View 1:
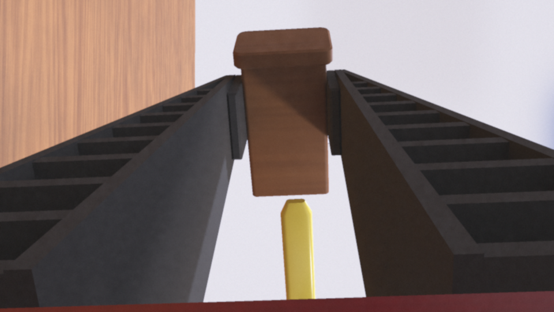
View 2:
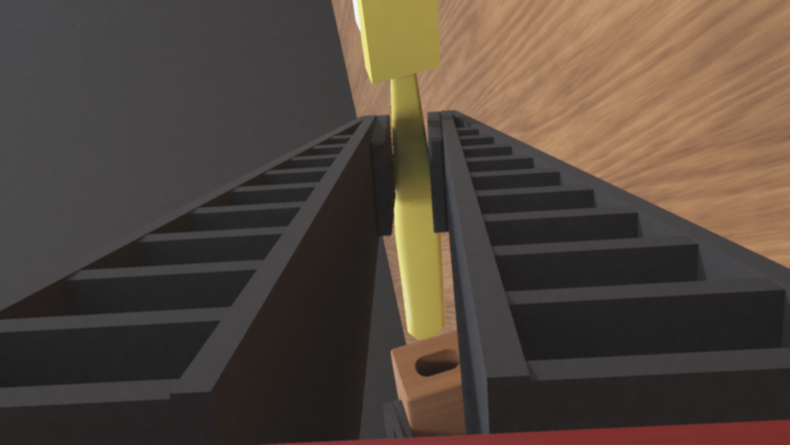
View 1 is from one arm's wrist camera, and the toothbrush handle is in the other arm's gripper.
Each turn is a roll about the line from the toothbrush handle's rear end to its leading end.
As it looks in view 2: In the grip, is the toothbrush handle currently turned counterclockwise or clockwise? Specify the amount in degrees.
Counterclockwise, 15°

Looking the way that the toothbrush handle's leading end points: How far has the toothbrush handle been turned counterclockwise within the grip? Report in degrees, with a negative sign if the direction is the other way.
15

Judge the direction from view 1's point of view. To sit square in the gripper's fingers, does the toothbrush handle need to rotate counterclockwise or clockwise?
Counterclockwise
